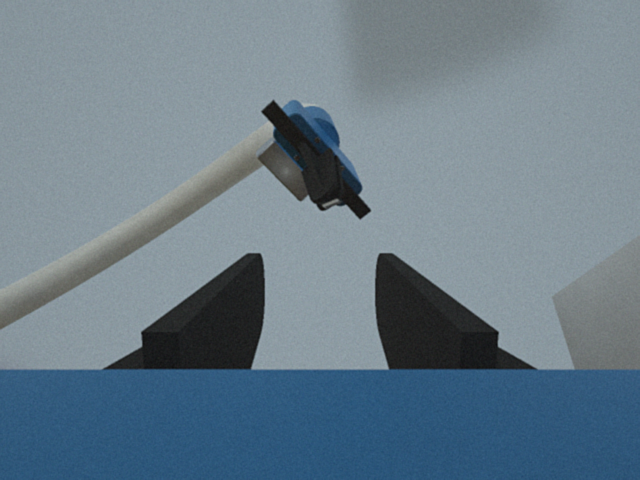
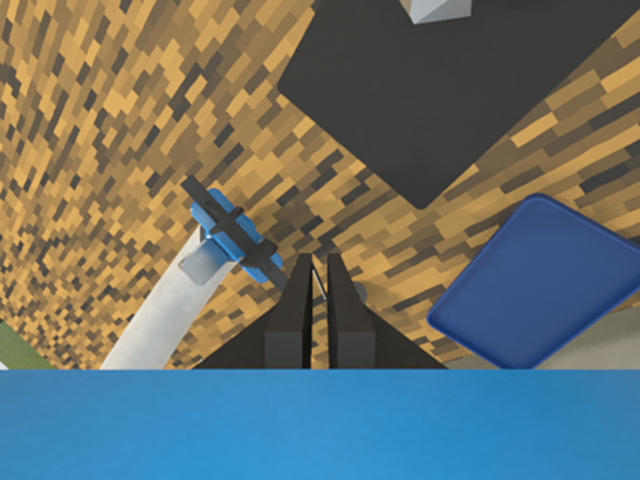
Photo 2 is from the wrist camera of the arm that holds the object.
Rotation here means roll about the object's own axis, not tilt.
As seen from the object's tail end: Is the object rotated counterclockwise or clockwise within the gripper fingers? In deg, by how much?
counterclockwise, 23 deg
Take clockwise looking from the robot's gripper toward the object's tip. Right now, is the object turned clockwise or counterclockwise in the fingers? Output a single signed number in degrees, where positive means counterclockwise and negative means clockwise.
+23
